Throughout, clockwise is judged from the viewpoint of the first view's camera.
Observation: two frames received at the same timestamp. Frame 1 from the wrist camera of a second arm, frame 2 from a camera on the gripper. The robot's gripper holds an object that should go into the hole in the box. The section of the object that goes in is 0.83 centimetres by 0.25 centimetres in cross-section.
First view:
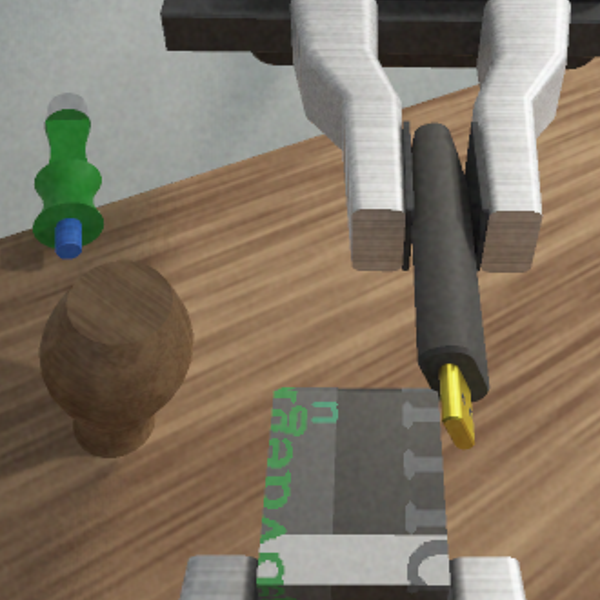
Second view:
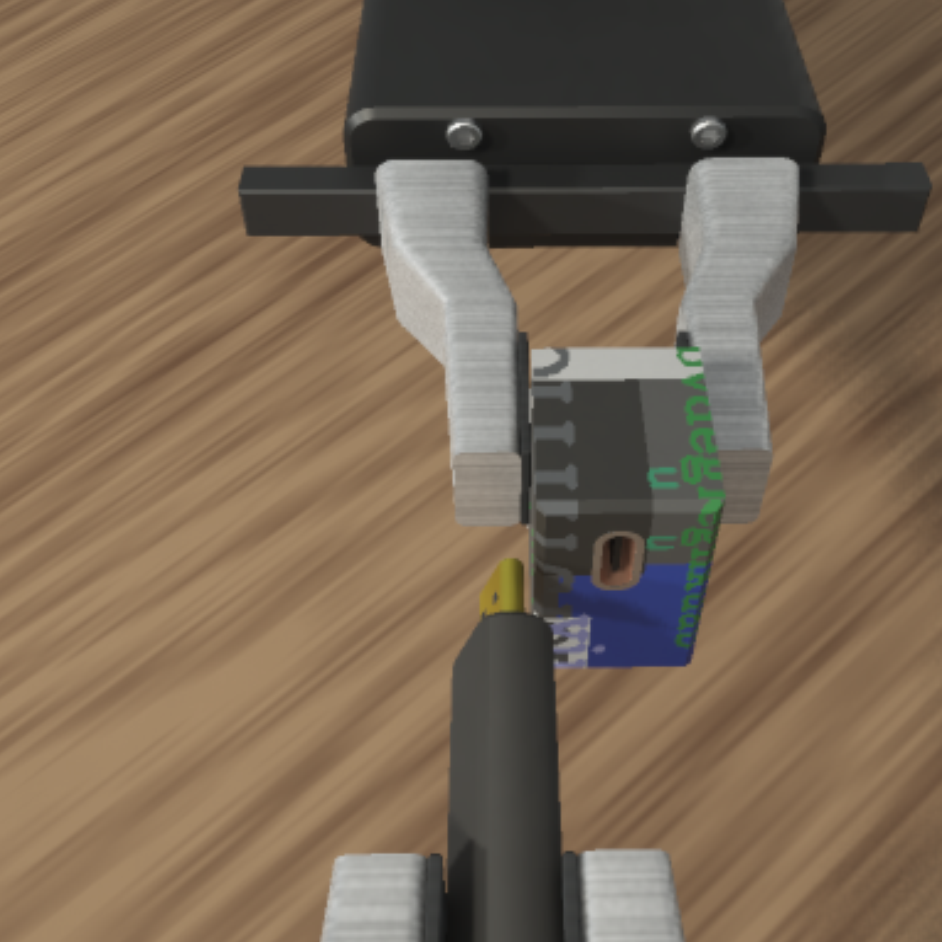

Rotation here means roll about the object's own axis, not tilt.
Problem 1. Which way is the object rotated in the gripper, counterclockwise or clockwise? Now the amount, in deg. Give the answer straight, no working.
counterclockwise, 19°

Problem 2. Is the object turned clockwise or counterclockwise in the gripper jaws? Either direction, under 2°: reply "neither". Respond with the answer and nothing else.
counterclockwise

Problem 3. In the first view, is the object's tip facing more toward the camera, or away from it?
toward
